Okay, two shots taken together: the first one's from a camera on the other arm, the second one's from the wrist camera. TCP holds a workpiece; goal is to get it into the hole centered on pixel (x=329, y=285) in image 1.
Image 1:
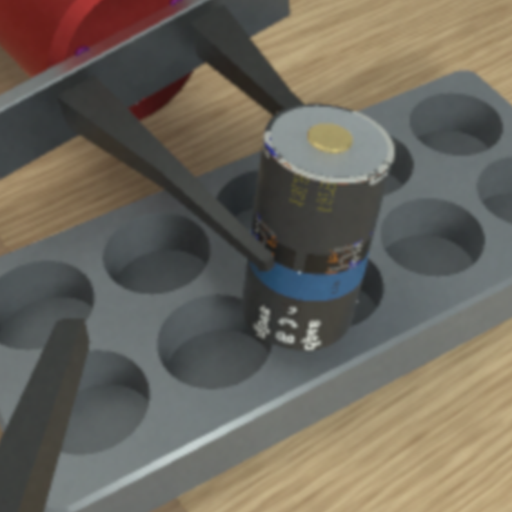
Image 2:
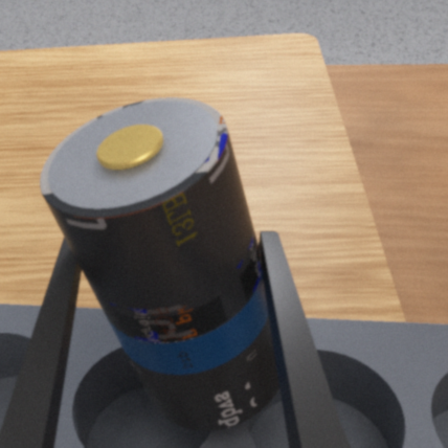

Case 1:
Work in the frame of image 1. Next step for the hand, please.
Tilt the workpiece's back end 8 deg to the left and 7 deg toward the viewer, pivoting on its tip. Shift the workpiece 9.5 mm to the right and 13.8 mm away from the viewer. Then push it straight in.
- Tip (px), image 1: [297, 309]
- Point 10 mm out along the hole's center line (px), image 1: [329, 264]
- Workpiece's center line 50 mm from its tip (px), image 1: [322, 174]
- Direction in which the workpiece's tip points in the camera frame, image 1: [-0.15, 0.72, 0.68]
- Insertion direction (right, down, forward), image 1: [-0.01, 0.64, 0.77]
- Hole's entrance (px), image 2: [145, 400]
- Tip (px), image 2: [214, 364]
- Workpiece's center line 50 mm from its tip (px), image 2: [150, 198]
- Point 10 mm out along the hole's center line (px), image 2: [140, 373]
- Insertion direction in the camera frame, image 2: [0.09, 0.79, 0.61]
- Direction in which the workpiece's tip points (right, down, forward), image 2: [0.27, 0.75, 0.60]
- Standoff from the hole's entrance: 5.9 mm
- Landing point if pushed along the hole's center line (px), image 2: [215, 380]
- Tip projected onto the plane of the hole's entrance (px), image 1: [297, 321]
